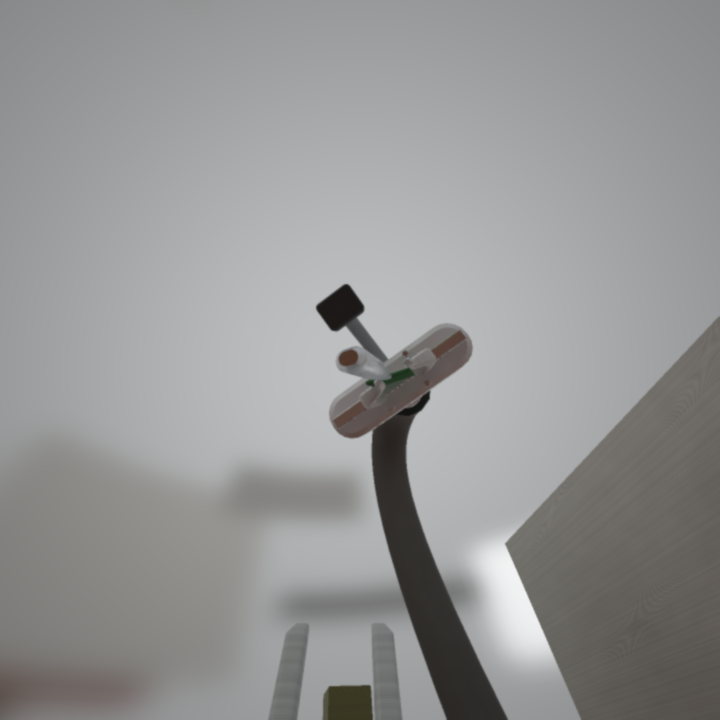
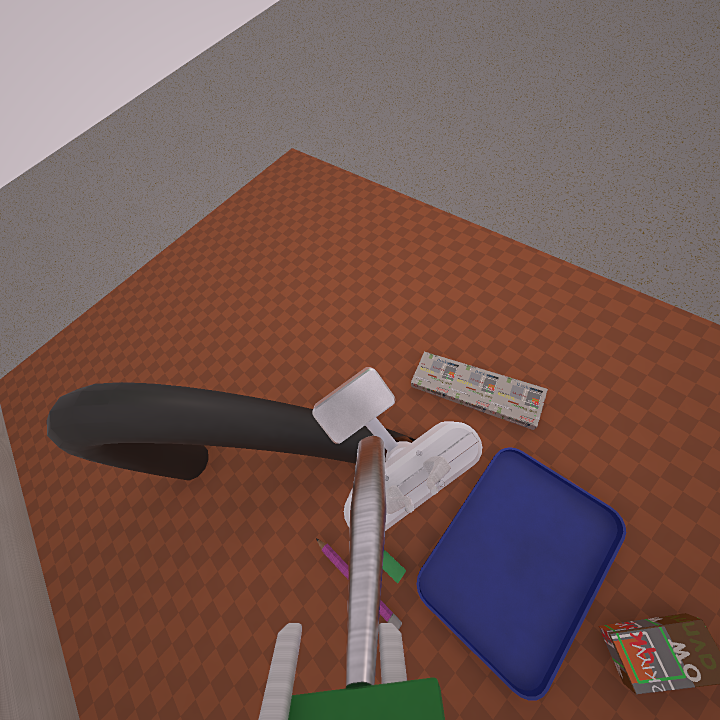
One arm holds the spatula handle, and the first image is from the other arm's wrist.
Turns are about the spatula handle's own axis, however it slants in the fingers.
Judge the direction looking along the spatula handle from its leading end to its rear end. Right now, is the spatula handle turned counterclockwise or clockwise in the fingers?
Clockwise
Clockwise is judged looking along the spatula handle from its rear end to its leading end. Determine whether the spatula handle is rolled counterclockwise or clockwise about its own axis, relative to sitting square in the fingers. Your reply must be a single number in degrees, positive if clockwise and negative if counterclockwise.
-18
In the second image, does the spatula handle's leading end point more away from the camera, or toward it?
Away
